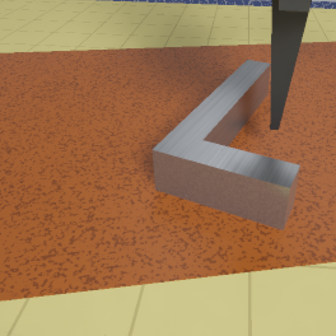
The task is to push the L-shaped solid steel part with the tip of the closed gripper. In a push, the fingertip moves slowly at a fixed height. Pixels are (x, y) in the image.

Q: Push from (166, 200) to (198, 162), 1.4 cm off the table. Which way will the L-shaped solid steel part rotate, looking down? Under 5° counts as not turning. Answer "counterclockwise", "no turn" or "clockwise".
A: no turn
